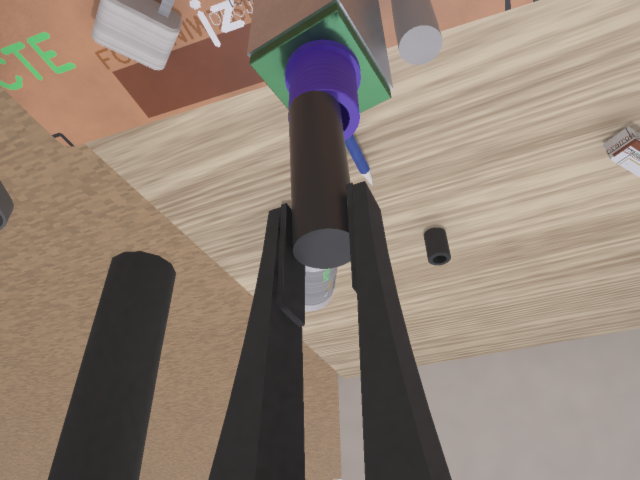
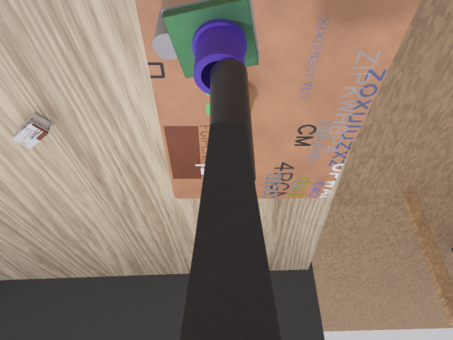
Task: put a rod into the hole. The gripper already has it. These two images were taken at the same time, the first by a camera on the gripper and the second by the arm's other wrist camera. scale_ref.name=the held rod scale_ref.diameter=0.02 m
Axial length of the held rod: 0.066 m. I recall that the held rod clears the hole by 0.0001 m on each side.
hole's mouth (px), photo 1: [324, 119]
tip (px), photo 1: [314, 112]
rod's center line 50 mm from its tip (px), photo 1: [322, 210]
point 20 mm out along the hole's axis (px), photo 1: [325, 155]
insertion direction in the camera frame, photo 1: [-0.01, -0.80, 0.60]
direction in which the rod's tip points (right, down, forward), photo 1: [-0.06, -0.79, 0.62]
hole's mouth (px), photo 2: [219, 76]
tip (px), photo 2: [228, 74]
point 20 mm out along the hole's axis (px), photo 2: [219, 102]
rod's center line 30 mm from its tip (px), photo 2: [230, 116]
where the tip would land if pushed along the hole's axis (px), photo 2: [228, 73]
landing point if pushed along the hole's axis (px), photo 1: [314, 111]
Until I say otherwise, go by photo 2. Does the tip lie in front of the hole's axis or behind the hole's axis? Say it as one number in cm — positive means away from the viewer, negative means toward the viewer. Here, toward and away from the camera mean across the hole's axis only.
-0.21
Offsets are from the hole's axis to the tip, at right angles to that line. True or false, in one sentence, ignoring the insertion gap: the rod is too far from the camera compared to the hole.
False, it is not too far from the camera.
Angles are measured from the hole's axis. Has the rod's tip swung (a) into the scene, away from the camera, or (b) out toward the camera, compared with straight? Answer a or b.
b
